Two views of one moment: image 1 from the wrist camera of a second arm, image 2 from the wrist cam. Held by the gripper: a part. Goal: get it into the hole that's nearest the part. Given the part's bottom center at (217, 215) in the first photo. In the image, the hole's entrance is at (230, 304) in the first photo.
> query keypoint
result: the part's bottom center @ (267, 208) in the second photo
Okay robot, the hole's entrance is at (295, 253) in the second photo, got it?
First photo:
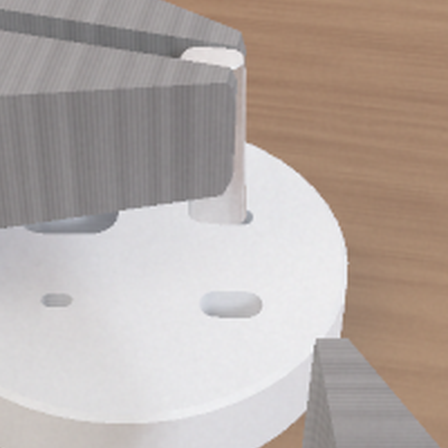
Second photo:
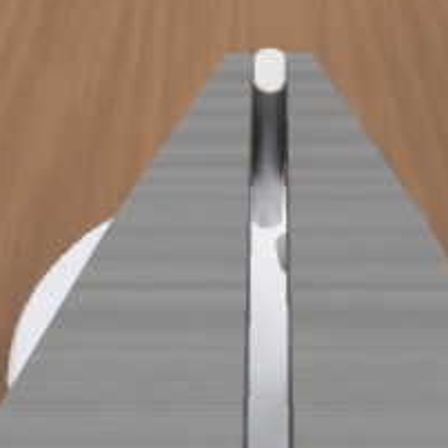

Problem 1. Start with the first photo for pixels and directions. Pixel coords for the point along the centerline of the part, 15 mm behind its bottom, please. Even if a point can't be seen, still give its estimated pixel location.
(214, 119)
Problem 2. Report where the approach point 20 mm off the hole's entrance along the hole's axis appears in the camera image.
(235, 186)
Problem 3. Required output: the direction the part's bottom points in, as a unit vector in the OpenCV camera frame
[0.07, 0.64, 0.76]
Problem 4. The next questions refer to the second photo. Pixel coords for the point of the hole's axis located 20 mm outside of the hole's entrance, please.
(297, 146)
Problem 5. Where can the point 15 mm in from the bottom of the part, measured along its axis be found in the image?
(268, 124)
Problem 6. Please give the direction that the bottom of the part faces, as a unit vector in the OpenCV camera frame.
[-0.02, 0.72, 0.69]
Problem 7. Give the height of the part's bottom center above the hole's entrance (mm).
12
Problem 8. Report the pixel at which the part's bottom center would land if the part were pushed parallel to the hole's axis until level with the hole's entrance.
(267, 268)
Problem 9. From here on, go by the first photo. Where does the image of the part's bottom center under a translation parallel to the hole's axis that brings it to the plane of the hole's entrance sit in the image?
(215, 281)
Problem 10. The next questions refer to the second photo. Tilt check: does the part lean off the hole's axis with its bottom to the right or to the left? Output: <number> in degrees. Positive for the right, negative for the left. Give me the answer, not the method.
-1
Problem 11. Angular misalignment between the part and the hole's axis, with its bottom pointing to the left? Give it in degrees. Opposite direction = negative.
1
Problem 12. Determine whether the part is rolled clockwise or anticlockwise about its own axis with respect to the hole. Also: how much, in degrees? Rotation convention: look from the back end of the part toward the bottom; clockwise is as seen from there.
9° clockwise
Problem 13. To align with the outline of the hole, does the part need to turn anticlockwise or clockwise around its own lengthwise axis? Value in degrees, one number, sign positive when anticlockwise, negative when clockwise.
9
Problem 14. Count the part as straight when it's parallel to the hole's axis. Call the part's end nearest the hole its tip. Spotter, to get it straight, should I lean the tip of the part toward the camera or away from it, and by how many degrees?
Toward the camera, 2°
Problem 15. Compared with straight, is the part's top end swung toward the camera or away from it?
The top end is swung toward the camera.
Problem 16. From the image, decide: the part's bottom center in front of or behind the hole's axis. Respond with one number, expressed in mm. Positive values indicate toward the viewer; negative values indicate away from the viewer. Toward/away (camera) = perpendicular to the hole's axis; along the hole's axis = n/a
3
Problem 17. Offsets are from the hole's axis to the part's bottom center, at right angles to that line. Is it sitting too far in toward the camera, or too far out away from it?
Too far in toward the camera
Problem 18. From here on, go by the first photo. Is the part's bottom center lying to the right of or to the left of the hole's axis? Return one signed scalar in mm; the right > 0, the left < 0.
-2
